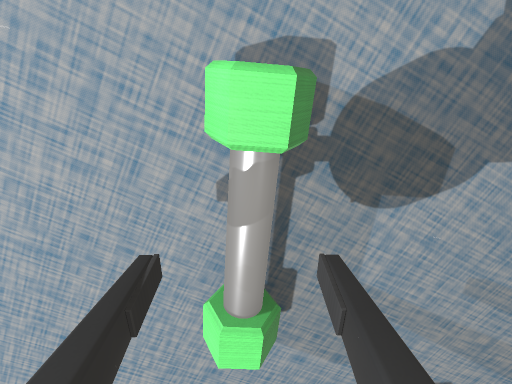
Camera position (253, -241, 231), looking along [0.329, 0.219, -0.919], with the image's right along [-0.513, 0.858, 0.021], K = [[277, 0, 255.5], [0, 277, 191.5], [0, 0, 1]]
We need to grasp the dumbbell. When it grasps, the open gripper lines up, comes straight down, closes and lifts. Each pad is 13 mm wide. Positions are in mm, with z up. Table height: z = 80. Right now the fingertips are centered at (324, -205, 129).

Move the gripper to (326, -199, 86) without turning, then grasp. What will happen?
It's held firmly, and lifts cleanly.

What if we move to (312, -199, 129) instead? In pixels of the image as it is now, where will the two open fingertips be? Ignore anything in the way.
(185, 251) and (345, 250)
